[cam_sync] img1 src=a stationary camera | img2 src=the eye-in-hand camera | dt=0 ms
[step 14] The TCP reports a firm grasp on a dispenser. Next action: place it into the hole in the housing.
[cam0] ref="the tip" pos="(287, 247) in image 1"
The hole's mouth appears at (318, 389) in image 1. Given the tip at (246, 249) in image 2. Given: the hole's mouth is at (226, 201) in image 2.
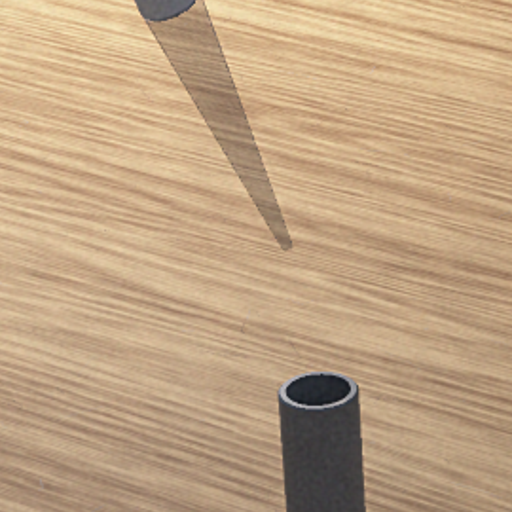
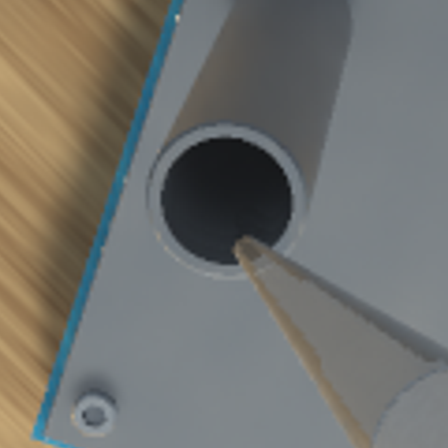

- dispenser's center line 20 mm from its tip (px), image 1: (242, 153)
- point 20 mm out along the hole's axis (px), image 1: (311, 290)
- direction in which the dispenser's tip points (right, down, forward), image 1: [0.39, 0.72, 0.57]
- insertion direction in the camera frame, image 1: [0.06, 0.83, 0.56]
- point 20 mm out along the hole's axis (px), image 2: (204, 261)
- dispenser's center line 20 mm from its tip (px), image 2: (318, 317)
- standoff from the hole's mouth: 31.1 mm
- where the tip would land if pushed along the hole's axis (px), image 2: (276, 157)
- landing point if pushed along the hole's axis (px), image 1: (298, 404)
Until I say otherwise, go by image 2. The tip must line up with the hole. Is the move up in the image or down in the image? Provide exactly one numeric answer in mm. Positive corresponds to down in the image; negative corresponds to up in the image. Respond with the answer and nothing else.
4.0
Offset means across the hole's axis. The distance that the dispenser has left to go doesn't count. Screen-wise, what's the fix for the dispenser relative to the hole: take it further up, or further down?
Take it further down on the screen.
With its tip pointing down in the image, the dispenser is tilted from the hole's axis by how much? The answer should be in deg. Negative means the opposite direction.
0
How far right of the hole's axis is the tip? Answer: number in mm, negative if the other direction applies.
4.5
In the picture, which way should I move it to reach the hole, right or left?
left
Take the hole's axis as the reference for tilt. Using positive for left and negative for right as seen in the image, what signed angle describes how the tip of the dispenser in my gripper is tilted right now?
19°
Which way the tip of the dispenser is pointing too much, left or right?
It points too much to the left.
